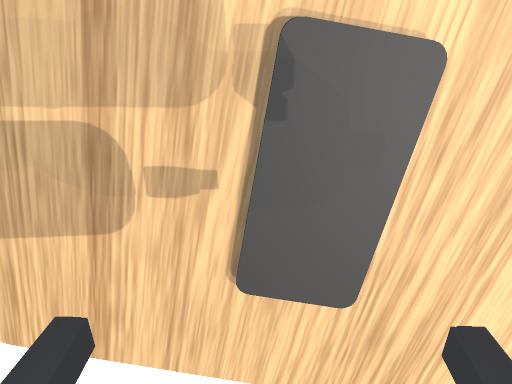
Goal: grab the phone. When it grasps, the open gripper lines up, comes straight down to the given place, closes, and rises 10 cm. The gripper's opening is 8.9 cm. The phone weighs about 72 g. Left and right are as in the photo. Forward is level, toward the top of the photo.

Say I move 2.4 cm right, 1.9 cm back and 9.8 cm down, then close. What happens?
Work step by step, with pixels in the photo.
Open fingertips: [227, 212] and [400, 214]
Their height above the table: 0.5 cm
Way in: clear.
The fingers overlap it by 0.4 cm from their tips.
Width at the pads: 7.2 cm
Once gripped, the pads press on it about 10° from head-on.
Weight: about 72 g
Center of mass: [323, 185], 1.6 cm horizontally from the middle of where it's gripped
The pads can hold that.
Answer: It's held firmly, and lifts cleanly.

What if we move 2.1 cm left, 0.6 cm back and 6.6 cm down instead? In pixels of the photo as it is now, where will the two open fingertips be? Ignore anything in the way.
[114, 219] and [322, 222]

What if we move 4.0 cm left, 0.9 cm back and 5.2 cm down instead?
[55, 242] and [278, 246]
